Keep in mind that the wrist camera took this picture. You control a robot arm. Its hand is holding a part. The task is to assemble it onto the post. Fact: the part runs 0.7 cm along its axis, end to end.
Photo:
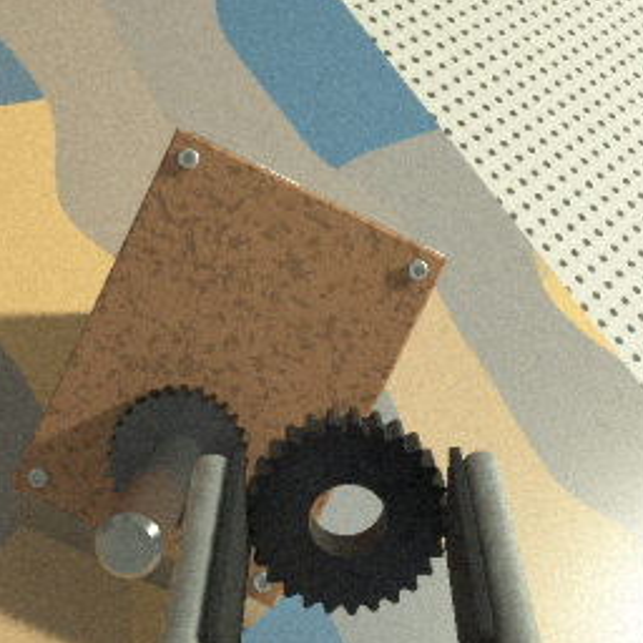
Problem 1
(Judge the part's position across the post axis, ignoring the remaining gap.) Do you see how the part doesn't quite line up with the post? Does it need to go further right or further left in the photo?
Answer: It needs to go further left.
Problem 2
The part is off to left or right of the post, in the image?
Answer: Right
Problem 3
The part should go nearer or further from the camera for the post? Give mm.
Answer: Further, 21.7 mm.
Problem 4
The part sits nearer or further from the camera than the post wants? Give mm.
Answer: Nearer, 21.7 mm.
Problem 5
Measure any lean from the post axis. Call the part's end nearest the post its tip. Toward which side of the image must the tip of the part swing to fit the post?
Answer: Right
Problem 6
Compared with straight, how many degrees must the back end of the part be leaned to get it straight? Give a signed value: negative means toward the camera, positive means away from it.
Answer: -6°
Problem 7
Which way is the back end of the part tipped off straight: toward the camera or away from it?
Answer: The back end is tipped away from the camera.
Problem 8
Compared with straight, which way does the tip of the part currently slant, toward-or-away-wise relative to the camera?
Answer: Toward the camera
